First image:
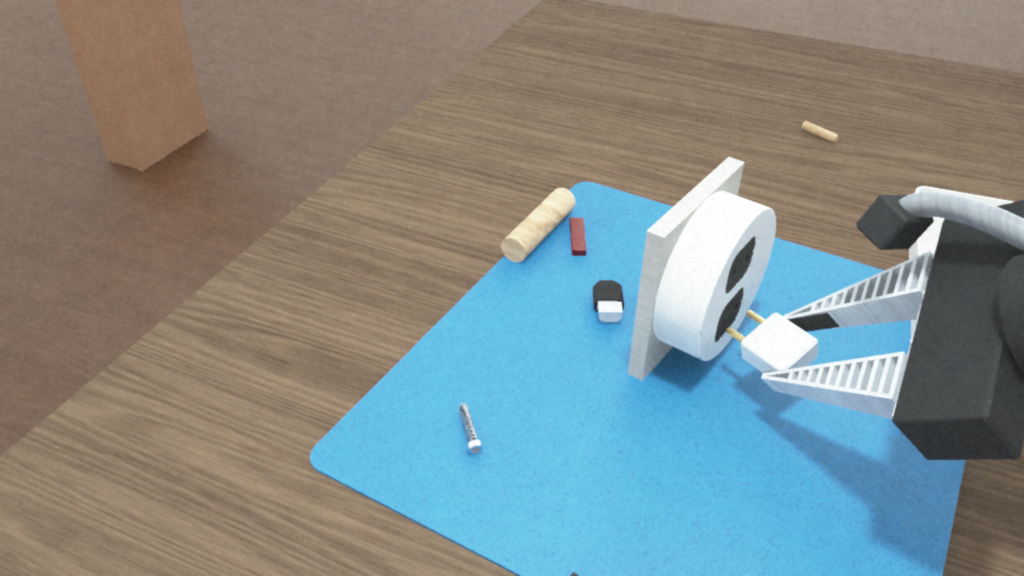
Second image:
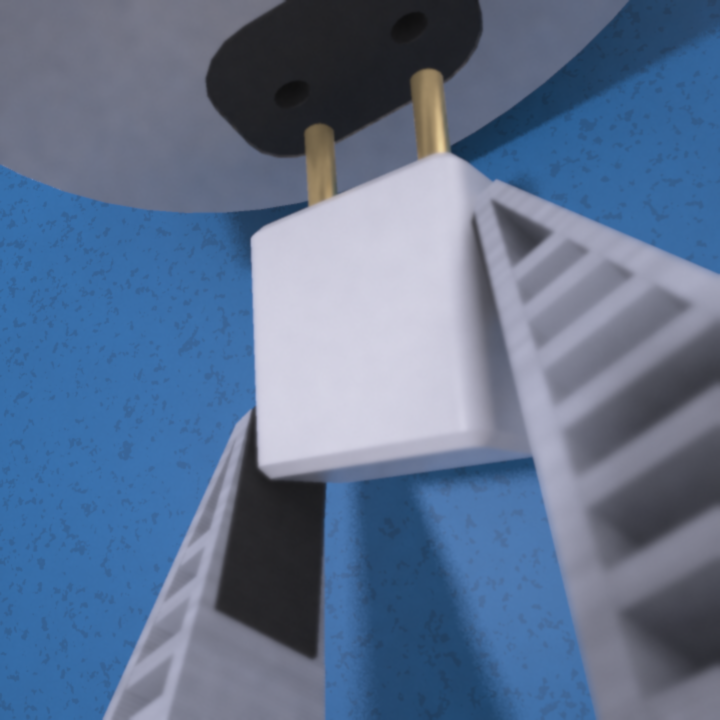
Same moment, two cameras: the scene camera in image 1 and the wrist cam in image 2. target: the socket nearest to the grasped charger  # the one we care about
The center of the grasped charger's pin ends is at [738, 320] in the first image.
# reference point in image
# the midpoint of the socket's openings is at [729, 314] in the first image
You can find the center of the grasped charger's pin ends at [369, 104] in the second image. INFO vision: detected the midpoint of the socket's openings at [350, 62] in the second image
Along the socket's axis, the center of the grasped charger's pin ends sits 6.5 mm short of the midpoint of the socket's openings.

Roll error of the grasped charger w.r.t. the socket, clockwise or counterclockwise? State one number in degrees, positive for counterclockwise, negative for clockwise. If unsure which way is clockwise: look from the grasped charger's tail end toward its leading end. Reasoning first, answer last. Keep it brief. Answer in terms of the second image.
Across its leading end, its midline runs from [308, 135] to [439, 69]
Matched to the socket, that would run from [295, 124] to [449, 83]
So it's rolled about 18° counterclockwise
Answer: 18
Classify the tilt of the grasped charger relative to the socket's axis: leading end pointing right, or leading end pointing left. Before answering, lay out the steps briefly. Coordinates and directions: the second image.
Leading end at [369, 104]
50 mm back along its center line: [398, 452]
If it were straight, that would be at [510, 423]
The difference has a component of 115.9 px left
At about 8.08 px/mm, that's 115.9 / 8.08 = 14.3 mm
Its tail end leans asin(14.3 / 50) = 17° that way, so its leading end points right
Answer: Right
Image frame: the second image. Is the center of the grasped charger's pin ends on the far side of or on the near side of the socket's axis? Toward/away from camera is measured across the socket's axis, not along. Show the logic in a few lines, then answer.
The second image: leading end at [369, 104], socket at [350, 62]
The first image: leading end at [738, 320], socket at [729, 314]
Let g be the gap along the axis, d the offset away from the second image's camera, and s the offset to the right in the second image
s ≈ 0.1 mm
In the second image it looks 6.3 mm out along the axis: 0.77 g + 0.63 d = 6.3
In the first image it looks 1.5 mm across the axis (down is positive): 0.81 d - 0.59 s = 1.5
Solving: g = 6.6 mm, d = 1.9 mm
Answer: Far side
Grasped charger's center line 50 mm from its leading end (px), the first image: [798, 362]
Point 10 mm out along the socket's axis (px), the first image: [743, 320]
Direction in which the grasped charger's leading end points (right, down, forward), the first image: [-0.59, -0.50, 0.63]
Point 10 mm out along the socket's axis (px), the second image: [374, 116]
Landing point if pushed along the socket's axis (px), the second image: [354, 70]
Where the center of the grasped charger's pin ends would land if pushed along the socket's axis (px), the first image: [729, 316]
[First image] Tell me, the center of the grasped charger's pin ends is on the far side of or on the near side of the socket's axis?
Far side
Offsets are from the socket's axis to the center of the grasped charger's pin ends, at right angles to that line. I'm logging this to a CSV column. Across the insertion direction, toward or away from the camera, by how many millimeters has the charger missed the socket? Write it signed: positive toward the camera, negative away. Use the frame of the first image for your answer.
-1.3
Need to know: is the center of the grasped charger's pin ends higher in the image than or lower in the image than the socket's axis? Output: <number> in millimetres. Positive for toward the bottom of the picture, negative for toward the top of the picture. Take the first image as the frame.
1.5
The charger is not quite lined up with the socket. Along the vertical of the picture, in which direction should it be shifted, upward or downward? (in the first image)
Upward
